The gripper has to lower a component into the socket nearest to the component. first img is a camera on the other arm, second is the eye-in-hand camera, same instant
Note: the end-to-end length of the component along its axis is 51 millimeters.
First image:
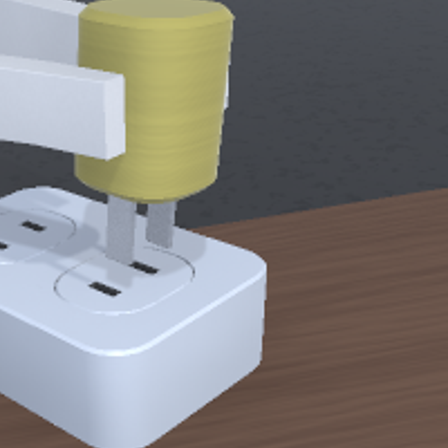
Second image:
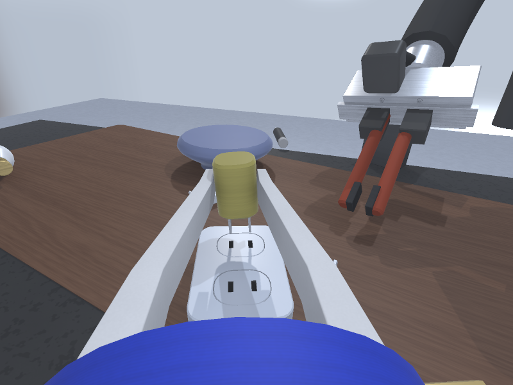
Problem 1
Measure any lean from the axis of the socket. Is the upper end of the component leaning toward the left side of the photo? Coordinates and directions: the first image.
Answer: No

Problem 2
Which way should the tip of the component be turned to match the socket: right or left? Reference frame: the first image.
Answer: Right

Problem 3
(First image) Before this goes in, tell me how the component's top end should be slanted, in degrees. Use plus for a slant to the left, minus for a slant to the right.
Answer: +4°

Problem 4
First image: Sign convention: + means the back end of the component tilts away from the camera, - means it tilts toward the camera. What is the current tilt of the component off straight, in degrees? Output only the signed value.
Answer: +2

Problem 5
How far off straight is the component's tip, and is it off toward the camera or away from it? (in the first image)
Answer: 2°, toward the camera

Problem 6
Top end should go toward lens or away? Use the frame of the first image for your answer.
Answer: toward

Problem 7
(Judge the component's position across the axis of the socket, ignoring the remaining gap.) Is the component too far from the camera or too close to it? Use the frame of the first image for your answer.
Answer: Too close to the camera, by 2.7 mm.

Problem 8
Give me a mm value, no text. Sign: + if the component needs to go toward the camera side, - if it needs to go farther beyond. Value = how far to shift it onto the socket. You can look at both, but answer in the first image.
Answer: -2.7

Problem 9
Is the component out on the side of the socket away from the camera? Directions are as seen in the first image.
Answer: No

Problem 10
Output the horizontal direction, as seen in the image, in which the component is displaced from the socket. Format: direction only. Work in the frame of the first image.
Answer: right
